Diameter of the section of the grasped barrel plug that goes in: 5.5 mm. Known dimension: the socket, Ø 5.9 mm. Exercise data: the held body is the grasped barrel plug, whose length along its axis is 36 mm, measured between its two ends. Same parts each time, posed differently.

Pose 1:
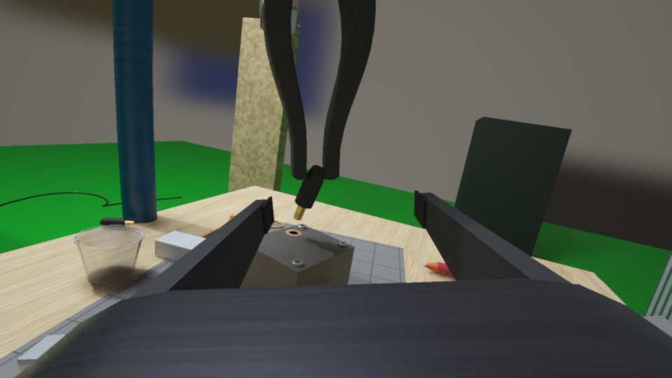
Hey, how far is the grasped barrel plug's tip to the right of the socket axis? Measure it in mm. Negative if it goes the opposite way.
+0.9

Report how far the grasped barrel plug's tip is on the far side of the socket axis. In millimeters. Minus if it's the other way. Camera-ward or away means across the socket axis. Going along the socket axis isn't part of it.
-4.0

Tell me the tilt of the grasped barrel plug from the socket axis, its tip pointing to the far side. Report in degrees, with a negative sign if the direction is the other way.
+8

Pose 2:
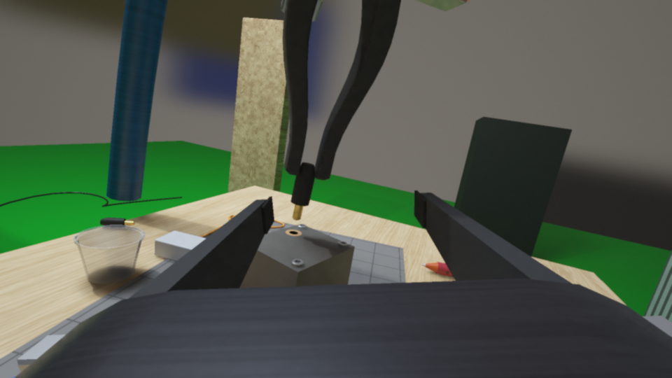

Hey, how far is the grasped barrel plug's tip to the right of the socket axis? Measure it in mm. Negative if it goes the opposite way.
+0.5

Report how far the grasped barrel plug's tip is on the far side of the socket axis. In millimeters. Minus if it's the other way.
-2.3

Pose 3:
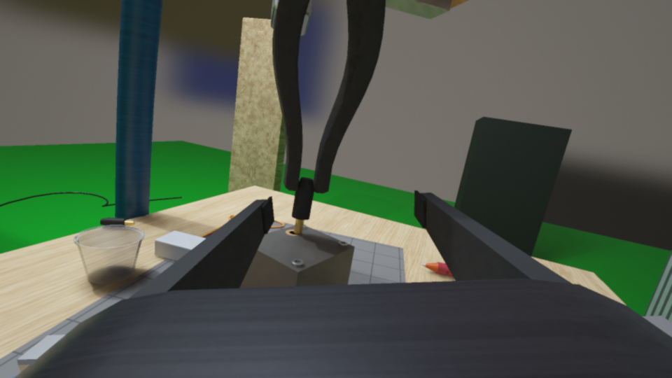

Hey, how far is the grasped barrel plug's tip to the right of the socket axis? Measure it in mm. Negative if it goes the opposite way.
+2.7

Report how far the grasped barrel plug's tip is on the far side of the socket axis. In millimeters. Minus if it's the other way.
-1.0

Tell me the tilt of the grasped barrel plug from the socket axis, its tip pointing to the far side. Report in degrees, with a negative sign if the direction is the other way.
-2
